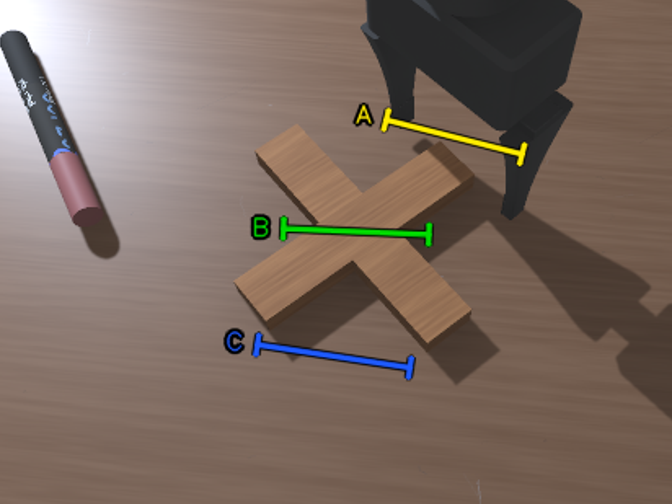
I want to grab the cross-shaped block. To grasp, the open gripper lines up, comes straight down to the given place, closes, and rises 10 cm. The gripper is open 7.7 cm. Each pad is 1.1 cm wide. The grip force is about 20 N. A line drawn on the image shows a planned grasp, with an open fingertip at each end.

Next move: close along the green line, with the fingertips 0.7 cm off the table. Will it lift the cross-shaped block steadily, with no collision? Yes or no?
Yes
